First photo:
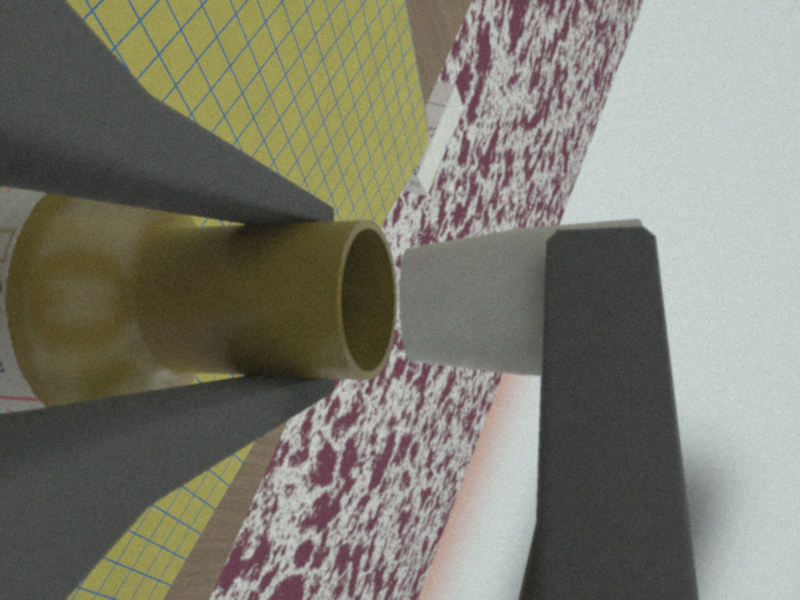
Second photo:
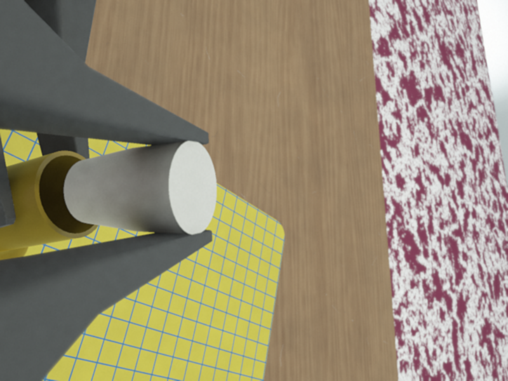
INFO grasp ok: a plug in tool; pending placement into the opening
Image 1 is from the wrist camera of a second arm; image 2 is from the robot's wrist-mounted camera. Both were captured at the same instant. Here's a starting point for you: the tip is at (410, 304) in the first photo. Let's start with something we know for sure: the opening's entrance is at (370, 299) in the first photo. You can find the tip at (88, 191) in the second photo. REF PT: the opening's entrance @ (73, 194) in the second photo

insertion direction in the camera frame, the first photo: [-0.94, 0.00, 0.33]

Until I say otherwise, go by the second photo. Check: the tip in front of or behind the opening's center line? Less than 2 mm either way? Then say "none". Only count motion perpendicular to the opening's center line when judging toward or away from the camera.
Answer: none

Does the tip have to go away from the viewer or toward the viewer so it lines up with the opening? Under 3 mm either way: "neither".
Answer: neither
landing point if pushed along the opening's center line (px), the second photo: (71, 195)
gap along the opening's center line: 6.9 mm
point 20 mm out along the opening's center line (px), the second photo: (124, 182)
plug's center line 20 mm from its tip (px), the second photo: (144, 189)
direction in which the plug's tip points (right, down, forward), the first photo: [-0.98, 0.03, 0.19]
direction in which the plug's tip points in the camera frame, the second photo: [-0.92, 0.03, 0.38]

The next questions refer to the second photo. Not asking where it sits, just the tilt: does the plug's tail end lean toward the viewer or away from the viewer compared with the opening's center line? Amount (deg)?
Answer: 1° away
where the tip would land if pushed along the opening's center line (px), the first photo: (371, 304)
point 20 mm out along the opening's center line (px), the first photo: (487, 299)

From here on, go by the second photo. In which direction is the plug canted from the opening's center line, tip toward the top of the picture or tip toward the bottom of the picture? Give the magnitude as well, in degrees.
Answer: 8° up
